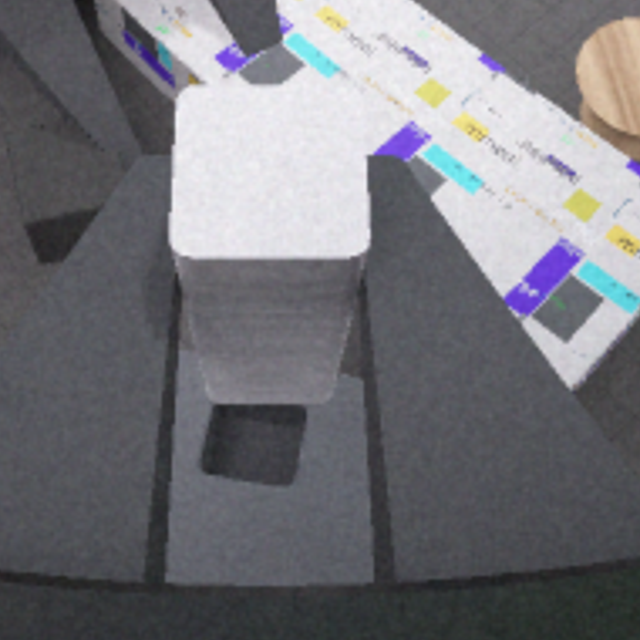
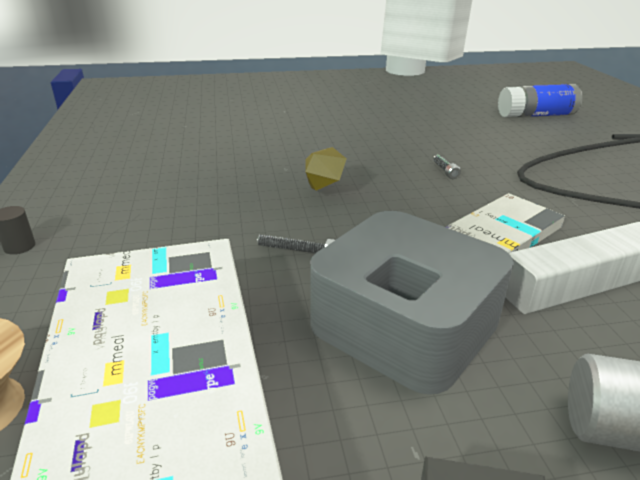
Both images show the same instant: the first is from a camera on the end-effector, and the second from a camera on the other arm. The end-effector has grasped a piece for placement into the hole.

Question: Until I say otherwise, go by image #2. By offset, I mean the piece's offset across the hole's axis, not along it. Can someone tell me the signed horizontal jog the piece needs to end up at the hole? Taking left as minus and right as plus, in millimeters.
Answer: +2 mm
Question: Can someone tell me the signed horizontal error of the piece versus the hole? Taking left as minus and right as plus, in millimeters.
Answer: -2 mm
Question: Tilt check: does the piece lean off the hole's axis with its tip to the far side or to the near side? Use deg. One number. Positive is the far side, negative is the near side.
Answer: -5
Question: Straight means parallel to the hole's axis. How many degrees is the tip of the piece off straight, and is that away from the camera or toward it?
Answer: 5°, toward the camera
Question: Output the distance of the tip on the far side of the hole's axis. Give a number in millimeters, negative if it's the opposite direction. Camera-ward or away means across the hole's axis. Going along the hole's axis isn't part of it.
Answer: 5
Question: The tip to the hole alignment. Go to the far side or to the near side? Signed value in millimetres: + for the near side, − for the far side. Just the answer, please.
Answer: 5
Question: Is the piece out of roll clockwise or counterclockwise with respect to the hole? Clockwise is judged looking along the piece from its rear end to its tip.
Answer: Counterclockwise
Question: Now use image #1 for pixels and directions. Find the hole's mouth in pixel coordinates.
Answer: [253, 438]
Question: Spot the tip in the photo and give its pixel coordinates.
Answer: [269, 347]
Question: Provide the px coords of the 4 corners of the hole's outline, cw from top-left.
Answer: [216, 388], [309, 404], [292, 488], [197, 471]
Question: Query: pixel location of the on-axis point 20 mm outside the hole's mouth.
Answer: [253, 415]
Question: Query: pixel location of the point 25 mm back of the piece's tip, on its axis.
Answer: [269, 307]
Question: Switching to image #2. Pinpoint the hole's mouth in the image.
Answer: [403, 275]
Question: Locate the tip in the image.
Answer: [422, 54]
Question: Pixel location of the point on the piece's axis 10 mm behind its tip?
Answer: [427, 19]
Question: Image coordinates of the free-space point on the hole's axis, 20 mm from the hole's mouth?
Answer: [408, 230]
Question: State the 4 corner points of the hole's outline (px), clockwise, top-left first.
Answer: [363, 277], [394, 253], [442, 273], [413, 301]
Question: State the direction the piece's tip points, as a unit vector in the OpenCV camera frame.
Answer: [-0.06, 0.89, 0.46]
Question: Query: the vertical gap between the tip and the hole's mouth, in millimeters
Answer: 79
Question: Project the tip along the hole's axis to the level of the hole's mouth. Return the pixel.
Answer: [399, 267]
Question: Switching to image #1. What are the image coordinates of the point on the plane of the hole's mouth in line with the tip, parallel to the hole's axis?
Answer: [268, 456]
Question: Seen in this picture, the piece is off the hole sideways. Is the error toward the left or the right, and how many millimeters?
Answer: Toward the right, 3 mm
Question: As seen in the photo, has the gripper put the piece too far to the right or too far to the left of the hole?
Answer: It has put it too far to the right.
